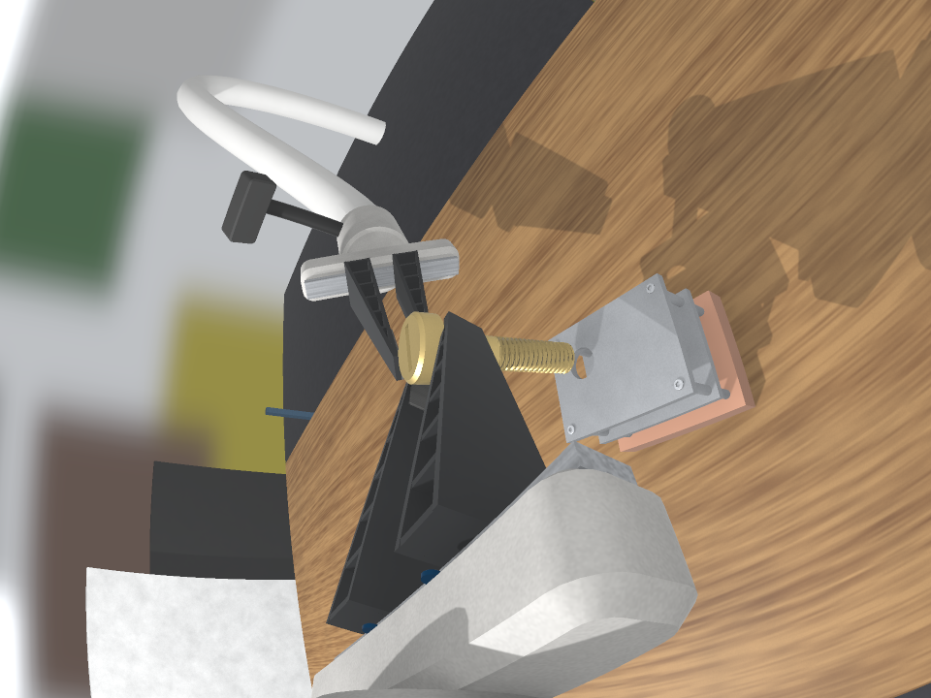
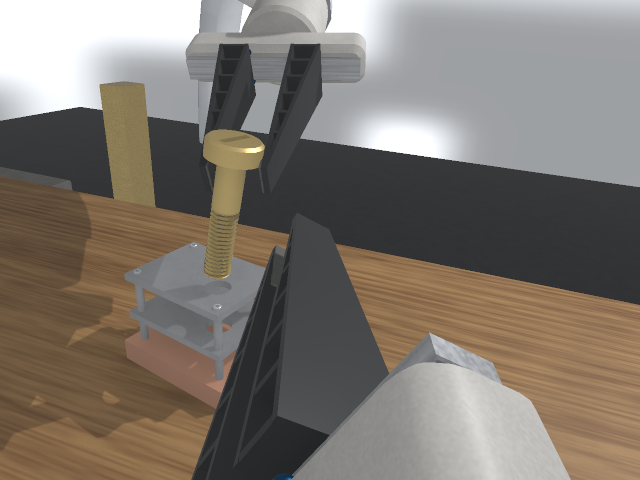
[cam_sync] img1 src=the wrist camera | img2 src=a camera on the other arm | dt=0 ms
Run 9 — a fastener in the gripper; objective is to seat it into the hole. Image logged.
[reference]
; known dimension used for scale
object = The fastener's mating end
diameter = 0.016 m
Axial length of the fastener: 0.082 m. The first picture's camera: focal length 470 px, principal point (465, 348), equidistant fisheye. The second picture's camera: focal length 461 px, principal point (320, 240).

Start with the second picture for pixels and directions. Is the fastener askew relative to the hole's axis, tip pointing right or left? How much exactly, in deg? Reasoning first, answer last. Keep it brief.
Tip at (216, 272)
50 mm back along its center line: (227, 195)
If it were straight, that would be at (214, 192)
The difference has a component of 13.1 px right
At about 1.89 px/mm, that's 13.1 / 1.89 = 6.9 mm
Its tail end leans asin(6.9 / 50) = 8° that way, so its tip points left
Final answer: 8° left
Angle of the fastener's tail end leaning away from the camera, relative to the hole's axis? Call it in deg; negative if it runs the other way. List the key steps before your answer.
Tip at (216, 272)
50 mm back along its center line: (227, 195)
If it were straight, that would be at (214, 192)
The difference has a component of 2.6 px closer to the camera
At about 0.63 px/mm, that's 2.6 / 0.63 = 4.1 mm
Its tail end leans asin(4.1 / 50) = 5° that way, so its tip points farther from the camera
Final answer: -5
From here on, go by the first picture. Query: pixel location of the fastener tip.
(565, 358)
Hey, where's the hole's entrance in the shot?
(582, 363)
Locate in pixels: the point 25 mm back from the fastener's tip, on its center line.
(523, 355)
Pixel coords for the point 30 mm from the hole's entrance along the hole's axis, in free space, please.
(539, 354)
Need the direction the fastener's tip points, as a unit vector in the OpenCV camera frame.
[0.90, 0.06, 0.44]
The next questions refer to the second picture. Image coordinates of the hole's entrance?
(217, 287)
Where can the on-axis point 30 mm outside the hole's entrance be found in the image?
(216, 242)
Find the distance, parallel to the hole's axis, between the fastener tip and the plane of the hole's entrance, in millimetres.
11.2 mm
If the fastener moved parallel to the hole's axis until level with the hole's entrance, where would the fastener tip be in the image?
(217, 288)
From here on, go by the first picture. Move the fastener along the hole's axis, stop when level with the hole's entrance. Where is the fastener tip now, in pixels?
(580, 361)
